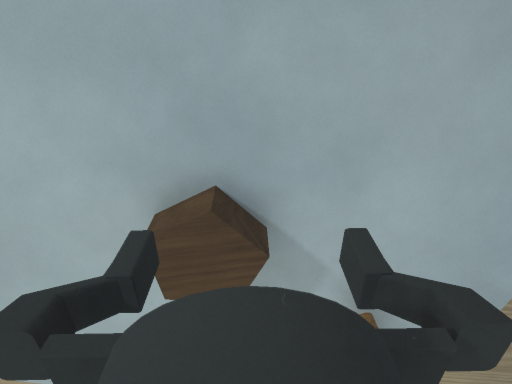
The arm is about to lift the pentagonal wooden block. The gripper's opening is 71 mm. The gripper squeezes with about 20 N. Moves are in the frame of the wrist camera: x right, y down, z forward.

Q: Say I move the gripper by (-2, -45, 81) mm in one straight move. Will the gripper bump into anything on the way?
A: Yes

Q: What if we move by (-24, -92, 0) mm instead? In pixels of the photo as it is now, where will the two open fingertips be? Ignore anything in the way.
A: (94, 7) and (279, 8)

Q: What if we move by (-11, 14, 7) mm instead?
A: (133, 279) and (308, 277)

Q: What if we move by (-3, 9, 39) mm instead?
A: (176, 251) and (314, 250)
